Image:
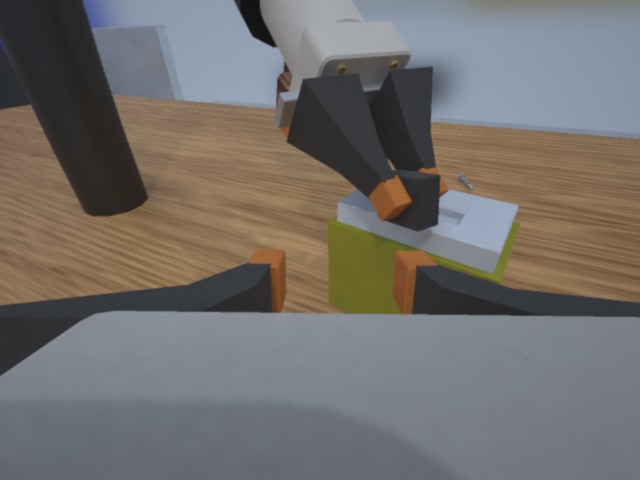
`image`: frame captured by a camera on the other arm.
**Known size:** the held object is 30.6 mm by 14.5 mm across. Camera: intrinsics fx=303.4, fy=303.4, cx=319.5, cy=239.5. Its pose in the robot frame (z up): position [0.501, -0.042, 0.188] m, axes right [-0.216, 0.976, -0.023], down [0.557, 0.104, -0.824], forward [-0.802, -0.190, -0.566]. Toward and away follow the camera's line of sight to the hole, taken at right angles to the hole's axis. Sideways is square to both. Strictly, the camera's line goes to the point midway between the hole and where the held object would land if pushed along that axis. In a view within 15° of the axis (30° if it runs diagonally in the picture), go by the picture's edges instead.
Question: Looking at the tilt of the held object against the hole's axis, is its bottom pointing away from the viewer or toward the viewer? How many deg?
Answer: toward, 11 degrees
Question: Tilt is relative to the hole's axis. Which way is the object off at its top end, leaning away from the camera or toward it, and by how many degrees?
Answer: Away from the camera, 11°
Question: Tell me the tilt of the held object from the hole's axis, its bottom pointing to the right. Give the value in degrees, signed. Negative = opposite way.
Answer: +9
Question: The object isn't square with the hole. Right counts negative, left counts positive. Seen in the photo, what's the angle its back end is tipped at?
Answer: 9°
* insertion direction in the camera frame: [0.02, 0.82, 0.57]
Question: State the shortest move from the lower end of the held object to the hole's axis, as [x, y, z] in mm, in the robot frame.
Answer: [-26.8, 17.3, 0.0]
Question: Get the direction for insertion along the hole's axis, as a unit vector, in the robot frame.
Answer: [0.00, 0.00, -1.00]
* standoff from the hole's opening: 5.6 mm
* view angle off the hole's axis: 62 degrees
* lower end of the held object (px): [406, 222]
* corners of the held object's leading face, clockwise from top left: [380, 219], [397, 214], [435, 225], [417, 231]
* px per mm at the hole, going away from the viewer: 0.7
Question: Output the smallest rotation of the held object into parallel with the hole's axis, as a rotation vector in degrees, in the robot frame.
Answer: [-7, 12, 0]
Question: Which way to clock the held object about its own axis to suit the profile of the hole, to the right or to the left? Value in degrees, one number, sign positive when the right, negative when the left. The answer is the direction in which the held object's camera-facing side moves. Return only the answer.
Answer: +25
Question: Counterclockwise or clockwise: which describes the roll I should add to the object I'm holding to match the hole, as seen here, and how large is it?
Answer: Counterclockwise, 25°.
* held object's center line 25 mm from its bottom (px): [406, 177]
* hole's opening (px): [433, 210]
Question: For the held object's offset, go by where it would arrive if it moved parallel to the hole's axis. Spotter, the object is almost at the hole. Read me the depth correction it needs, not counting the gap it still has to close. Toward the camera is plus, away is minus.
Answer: -28.9 mm
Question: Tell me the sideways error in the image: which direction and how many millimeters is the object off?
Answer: Left, 13.5 mm
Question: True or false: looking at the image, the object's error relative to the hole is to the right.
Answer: False
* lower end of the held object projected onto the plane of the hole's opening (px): [405, 231]
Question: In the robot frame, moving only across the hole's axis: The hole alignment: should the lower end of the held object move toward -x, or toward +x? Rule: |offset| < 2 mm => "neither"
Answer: -x
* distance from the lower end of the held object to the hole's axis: 31.9 mm
